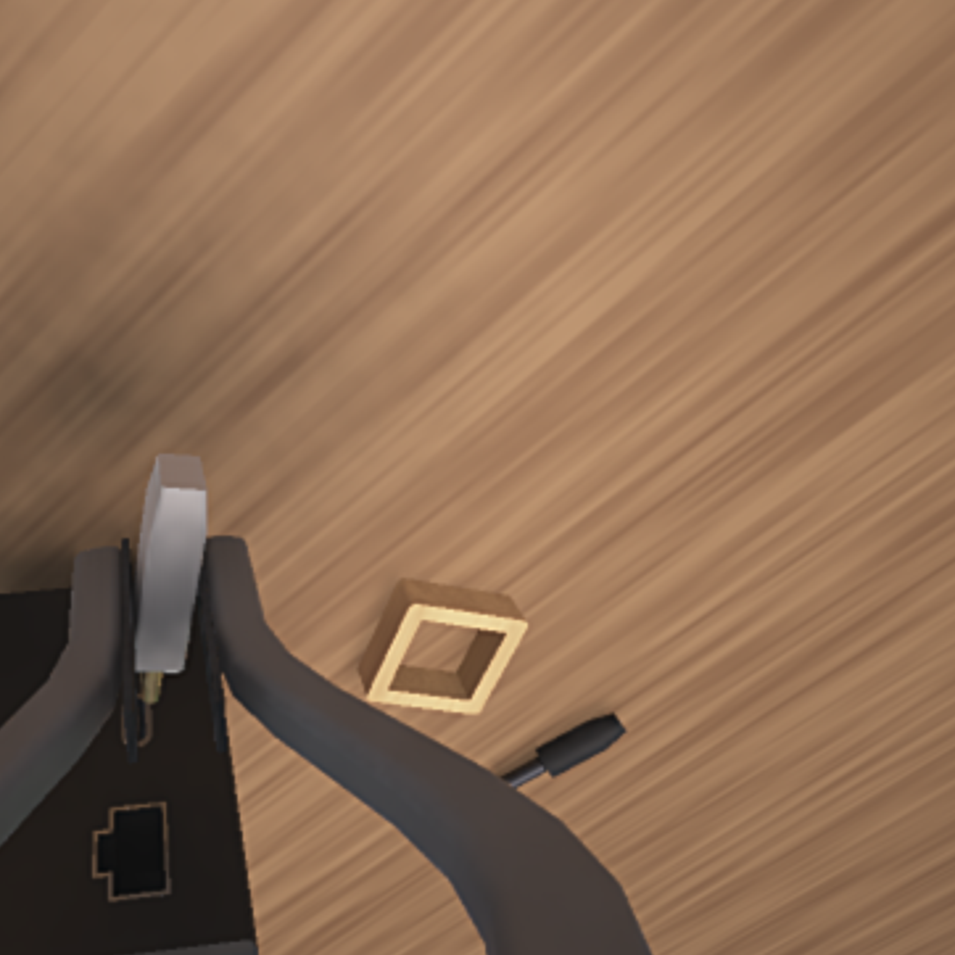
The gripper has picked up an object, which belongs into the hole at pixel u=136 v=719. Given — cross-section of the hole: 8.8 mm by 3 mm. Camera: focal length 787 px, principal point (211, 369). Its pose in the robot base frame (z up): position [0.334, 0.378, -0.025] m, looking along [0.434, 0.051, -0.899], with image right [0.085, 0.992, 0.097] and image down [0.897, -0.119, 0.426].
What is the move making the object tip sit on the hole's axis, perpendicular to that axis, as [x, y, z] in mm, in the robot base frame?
[-0.2, -2.9, -8.3]
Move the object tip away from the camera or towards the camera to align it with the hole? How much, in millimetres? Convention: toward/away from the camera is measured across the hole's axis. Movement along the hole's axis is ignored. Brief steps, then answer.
Leading end at (148, 682), hole at (136, 719)
Gap along the axis ≈ 16.8 mm
Pushed straight in, it lands at (155, 761)
Its miss has a component of 44.8 px towards the camera
Scale that way ≈ 5.29 px/mm
Offset = 44.8 / 5.29 = 8.5 mm
Final answer: away, 8.5 mm
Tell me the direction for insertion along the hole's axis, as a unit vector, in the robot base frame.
[1.00, -0.05, 0.00]
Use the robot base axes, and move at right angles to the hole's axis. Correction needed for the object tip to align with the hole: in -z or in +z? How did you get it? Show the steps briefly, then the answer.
Move right ≈ -2.4 mm, along [0.05, 1.00, -0.06]
Move away from the camera ≈ 8.5 mm, along [0.00, -0.06, -1.00]
z: -2.4 × -0.06 + 8.5 × -1.0 = -8.4 mm
Final answer: -z
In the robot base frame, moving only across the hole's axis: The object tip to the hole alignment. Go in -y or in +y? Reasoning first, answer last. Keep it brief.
Move right ≈ -2.4 mm, along [0.05, 1.00, -0.06]
Move away from the camera ≈ 8.5 mm, along [0.00, -0.06, -1.00]
y: -2.4 × 1.0 + 8.5 × -0.06 = -2.9 mm
Final answer: -y
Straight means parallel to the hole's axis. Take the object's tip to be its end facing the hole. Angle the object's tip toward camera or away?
away
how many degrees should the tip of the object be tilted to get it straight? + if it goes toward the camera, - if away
-3°
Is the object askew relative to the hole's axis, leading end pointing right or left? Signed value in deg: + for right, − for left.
-11
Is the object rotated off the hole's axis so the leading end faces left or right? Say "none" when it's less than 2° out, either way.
left
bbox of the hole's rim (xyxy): [127, 698, 146, 742]
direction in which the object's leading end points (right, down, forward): [-0.15, 0.92, 0.35]
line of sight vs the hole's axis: 41°
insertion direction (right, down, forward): [0.03, 0.90, 0.43]
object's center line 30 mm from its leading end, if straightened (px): (133, 513)
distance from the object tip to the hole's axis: 8.8 mm
